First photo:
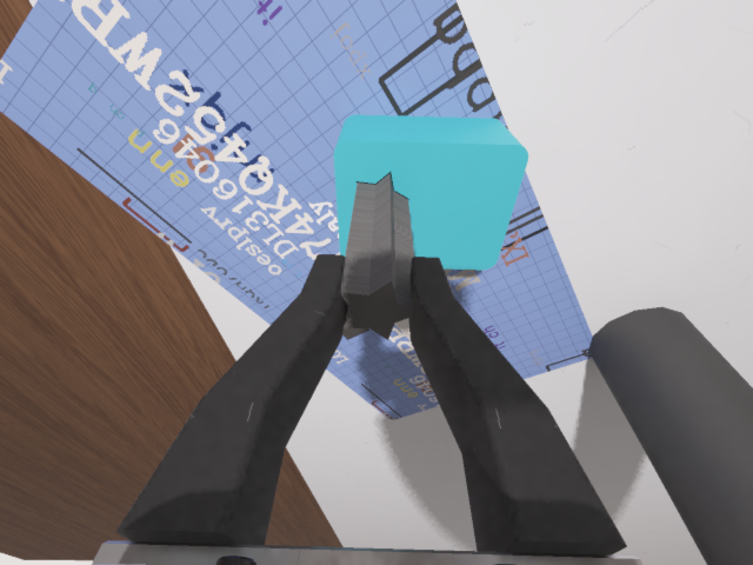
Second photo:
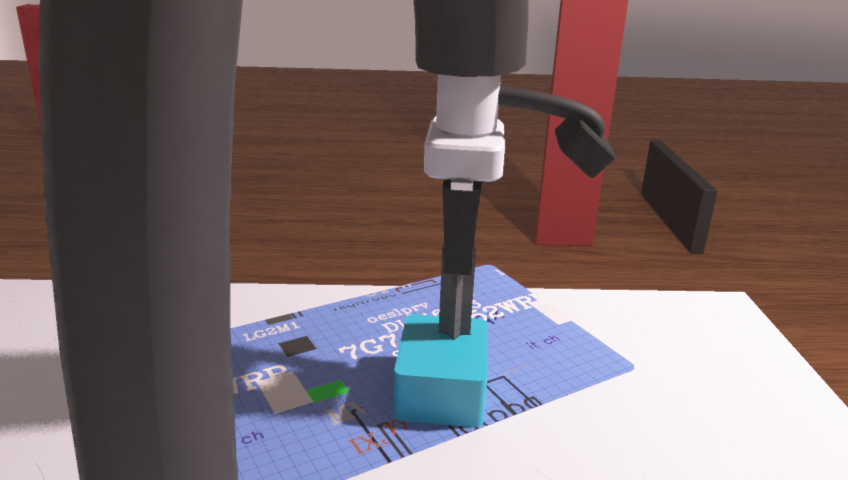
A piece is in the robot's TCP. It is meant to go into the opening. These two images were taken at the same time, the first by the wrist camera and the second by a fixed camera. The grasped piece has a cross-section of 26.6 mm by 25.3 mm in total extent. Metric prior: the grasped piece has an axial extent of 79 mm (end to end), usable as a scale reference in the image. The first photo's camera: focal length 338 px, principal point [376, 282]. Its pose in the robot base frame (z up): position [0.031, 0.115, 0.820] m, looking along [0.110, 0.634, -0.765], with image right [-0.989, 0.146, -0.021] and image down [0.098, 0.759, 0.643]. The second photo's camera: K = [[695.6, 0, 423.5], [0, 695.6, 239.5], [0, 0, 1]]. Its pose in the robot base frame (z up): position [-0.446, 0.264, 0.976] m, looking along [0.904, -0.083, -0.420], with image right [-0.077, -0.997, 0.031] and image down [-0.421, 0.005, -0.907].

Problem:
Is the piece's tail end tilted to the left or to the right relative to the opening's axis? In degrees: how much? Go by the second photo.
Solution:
0°
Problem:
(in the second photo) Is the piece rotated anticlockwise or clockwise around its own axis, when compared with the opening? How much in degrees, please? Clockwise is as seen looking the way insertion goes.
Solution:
0°
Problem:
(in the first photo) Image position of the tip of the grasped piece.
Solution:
[380, 198]
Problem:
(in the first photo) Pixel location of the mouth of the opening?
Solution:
[380, 198]
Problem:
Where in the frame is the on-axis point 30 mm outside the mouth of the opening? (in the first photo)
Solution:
[379, 230]
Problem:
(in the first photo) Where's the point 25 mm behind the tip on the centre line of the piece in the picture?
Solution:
[379, 224]
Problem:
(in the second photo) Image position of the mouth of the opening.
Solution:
[454, 330]
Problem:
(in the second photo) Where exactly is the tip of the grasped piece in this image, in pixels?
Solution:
[454, 330]
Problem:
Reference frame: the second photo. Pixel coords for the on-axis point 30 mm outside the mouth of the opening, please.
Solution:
[456, 299]
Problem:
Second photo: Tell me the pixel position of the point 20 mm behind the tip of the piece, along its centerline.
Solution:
[455, 309]
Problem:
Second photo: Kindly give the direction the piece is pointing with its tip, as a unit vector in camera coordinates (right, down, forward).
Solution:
[-0.03, 0.91, 0.42]
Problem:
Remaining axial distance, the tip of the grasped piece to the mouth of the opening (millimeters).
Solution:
0 mm
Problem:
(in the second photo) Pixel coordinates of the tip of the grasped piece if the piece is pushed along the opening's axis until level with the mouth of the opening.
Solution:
[454, 330]
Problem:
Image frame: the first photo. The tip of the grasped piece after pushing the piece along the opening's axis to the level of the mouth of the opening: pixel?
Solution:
[380, 198]
